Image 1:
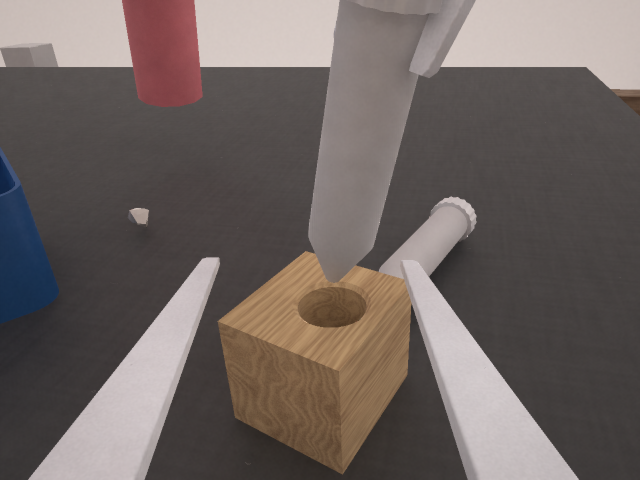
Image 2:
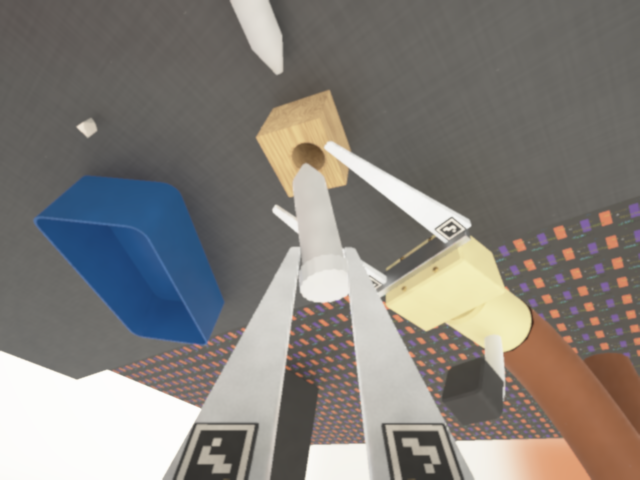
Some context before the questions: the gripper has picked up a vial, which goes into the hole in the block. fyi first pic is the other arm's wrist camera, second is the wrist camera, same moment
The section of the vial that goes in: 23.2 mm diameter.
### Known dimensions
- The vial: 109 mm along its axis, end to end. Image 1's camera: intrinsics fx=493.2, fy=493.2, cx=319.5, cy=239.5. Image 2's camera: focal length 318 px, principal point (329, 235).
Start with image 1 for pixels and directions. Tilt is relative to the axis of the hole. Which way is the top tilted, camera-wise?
Toward the camera.

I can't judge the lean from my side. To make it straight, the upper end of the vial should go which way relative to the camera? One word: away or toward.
away

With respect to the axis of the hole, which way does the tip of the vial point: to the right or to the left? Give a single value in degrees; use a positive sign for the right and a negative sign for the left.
-9

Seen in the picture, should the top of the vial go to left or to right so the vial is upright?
left

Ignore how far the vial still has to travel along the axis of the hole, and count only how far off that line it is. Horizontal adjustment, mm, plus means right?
-0.9 mm

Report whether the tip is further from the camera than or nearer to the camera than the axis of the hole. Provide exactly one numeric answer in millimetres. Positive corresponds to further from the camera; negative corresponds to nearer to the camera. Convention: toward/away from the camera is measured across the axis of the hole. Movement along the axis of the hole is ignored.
0.0
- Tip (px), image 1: (333, 277)
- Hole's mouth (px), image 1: (331, 302)
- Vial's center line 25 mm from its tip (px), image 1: (343, 226)
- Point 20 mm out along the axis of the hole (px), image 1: (330, 258)
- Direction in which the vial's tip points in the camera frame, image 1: [-0.12, 0.73, 0.67]
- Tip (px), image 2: (305, 166)
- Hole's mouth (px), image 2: (308, 159)
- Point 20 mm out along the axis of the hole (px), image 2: (303, 173)
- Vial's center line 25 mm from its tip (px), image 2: (309, 187)
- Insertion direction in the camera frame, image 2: [0.13, -0.71, 0.70]
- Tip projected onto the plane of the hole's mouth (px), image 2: (308, 158)
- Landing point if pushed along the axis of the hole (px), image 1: (334, 302)
